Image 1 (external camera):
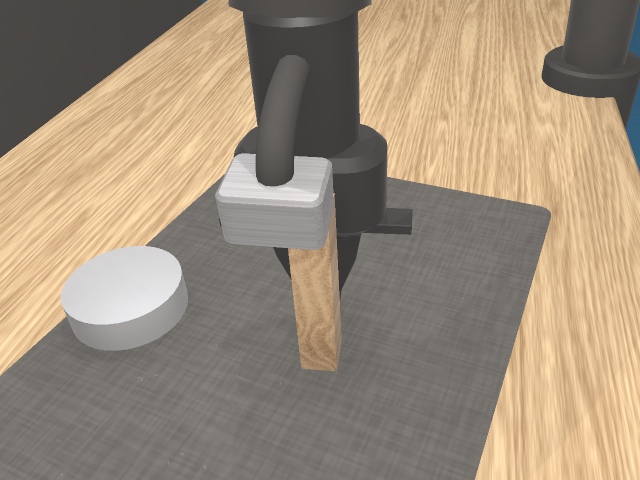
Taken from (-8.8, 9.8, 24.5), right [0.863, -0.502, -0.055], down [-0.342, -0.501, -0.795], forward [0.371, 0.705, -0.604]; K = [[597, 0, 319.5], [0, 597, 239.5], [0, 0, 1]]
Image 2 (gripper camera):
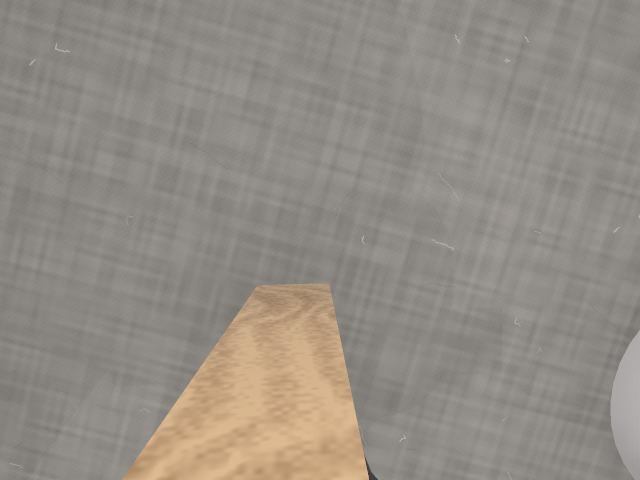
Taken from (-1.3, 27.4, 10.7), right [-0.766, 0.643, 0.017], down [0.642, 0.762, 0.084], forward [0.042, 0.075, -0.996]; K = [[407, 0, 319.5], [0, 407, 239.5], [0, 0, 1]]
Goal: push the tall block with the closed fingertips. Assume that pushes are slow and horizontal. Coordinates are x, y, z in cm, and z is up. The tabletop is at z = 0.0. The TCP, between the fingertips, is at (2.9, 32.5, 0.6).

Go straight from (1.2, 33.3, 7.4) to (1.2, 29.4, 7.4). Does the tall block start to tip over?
Yes
